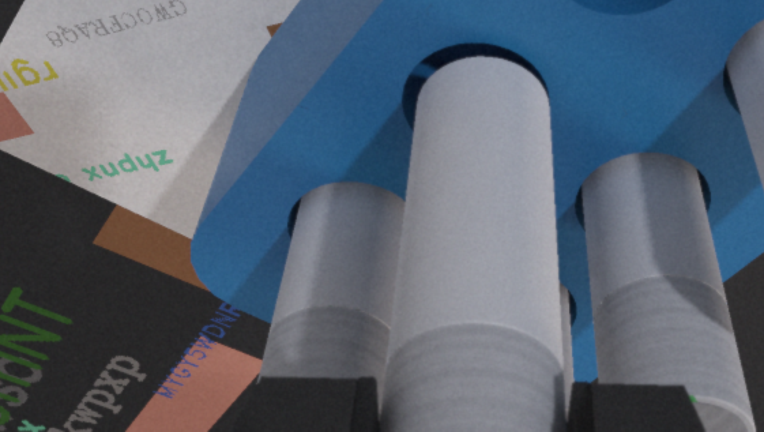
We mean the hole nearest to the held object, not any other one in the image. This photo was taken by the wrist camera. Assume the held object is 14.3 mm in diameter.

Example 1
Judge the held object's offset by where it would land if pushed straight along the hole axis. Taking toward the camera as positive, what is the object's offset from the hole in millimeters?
0.8 mm
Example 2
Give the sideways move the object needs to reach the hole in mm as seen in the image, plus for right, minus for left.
-0.8 mm
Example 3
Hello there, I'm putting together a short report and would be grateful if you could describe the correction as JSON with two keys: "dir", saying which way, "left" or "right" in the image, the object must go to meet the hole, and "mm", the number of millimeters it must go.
{"dir": "left", "mm": 0.8}
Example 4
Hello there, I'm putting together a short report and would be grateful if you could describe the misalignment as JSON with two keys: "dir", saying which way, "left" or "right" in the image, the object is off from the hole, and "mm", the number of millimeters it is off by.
{"dir": "right", "mm": 0.8}
